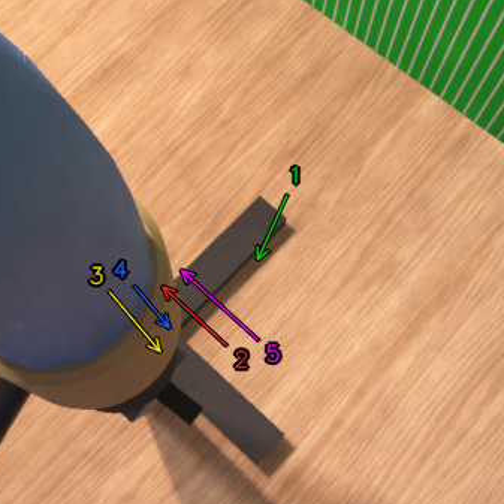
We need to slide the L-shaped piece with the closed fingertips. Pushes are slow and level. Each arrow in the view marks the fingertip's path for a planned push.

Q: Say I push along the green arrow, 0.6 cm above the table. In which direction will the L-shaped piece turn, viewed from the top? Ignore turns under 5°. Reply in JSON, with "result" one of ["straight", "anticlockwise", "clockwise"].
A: {"result": "straight"}
